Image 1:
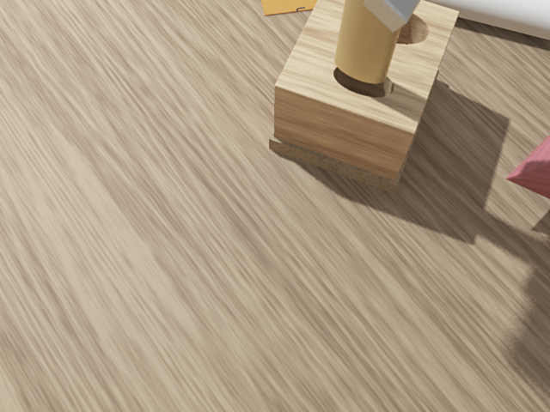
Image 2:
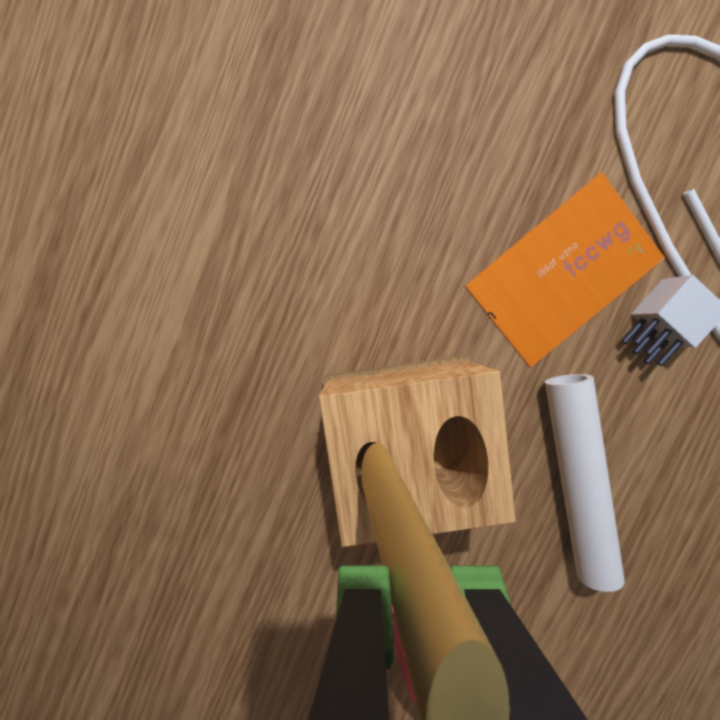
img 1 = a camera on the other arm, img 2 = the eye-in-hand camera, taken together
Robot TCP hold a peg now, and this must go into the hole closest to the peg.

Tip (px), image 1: [359, 68]
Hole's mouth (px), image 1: [363, 80]
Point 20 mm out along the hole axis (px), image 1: [370, 48]
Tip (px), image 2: [377, 473]
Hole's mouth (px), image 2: [375, 474]
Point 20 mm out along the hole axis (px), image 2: [378, 498]
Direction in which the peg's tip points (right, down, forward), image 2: [-0.10, -0.08, 0.99]
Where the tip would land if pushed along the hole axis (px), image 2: [376, 467]
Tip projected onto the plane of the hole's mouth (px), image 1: [358, 76]
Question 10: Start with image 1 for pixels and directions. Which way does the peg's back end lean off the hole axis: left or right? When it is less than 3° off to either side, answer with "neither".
neither
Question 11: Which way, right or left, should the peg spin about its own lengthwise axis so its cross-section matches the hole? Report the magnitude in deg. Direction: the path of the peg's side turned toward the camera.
8° right
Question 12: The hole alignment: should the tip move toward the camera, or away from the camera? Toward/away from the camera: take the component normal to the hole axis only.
Toward
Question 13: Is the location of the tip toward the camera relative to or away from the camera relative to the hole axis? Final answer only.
Away
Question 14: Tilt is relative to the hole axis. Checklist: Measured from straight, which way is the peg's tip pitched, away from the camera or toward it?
The tip is pitched 5° toward the camera.
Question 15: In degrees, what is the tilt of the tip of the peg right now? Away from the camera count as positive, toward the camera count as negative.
-5°
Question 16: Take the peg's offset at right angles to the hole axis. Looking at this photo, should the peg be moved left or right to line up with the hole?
It should be moved right.
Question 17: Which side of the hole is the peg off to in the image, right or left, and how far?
Left, 2.5 mm
